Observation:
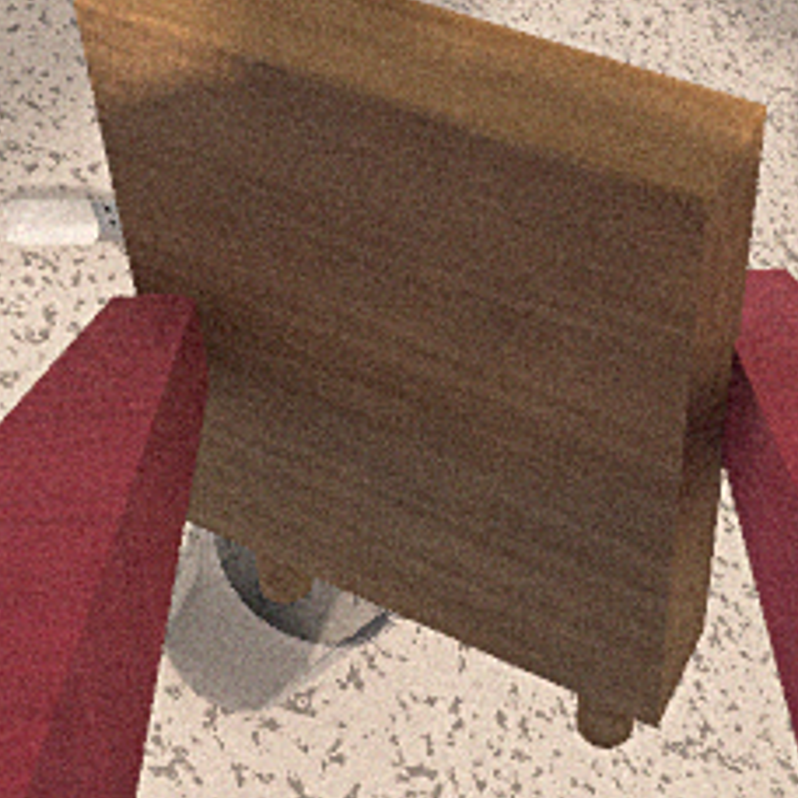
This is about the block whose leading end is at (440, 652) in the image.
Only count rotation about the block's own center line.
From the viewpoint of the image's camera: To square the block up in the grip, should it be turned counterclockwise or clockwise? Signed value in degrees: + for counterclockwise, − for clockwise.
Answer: +30
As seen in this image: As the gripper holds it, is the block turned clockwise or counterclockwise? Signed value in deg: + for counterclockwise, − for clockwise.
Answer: -30
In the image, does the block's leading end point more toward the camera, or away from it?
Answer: Away
